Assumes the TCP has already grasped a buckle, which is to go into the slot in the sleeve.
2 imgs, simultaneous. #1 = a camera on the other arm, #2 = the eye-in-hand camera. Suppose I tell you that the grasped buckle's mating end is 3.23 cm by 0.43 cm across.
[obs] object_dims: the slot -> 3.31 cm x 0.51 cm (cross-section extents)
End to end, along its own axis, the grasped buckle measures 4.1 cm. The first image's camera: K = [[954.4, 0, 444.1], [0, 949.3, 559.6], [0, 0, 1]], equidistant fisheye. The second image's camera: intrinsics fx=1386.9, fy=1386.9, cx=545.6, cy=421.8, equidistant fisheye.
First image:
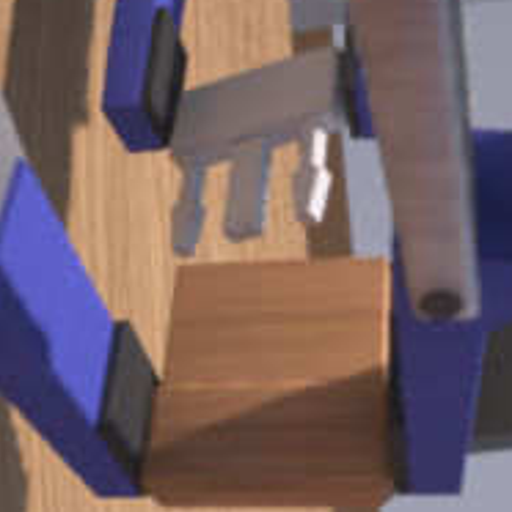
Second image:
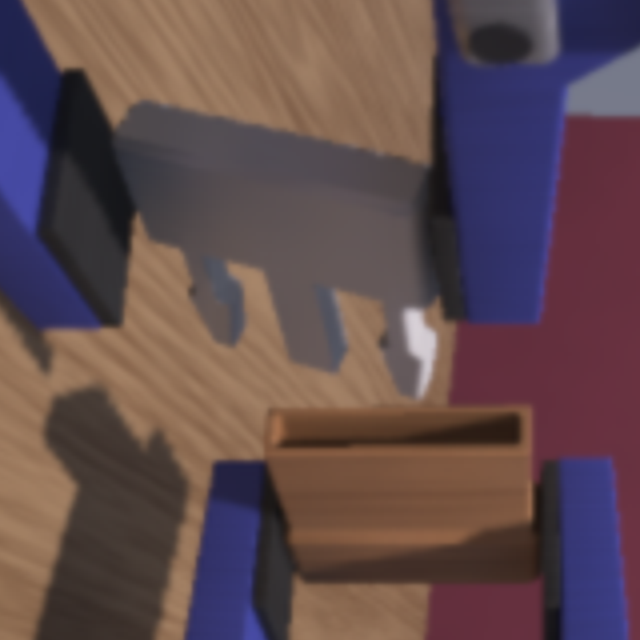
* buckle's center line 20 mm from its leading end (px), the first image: (252,151)
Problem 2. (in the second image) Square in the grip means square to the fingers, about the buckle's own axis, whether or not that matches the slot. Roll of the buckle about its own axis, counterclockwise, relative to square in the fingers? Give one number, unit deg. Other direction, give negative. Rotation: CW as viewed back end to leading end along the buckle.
-18
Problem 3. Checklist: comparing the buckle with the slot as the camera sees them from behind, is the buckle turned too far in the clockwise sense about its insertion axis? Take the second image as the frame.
Yes
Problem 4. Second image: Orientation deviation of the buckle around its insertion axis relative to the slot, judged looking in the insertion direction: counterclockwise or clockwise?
clockwise
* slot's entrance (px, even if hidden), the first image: (283,270)
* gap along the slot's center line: 11.0 mm
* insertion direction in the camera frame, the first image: [0.00, 0.96, -0.27]
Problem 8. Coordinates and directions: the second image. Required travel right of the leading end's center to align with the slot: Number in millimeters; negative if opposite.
7.8
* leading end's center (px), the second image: (319,356)
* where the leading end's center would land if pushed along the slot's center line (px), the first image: (236,286)
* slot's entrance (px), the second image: (396,429)
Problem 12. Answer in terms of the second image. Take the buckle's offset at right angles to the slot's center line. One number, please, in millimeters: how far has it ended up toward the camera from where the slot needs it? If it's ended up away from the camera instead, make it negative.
-6.6 mm
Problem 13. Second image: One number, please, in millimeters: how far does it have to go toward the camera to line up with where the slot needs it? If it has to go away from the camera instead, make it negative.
+6.6 mm
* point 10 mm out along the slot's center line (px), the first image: (288,223)
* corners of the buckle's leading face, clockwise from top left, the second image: (225,315), (432,372), (420,400), (212,342)
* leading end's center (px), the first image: (242,235)
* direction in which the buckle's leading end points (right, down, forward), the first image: [0.01, 0.96, -0.26]
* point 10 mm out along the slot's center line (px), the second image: (389,390)
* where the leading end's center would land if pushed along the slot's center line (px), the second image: (330,400)
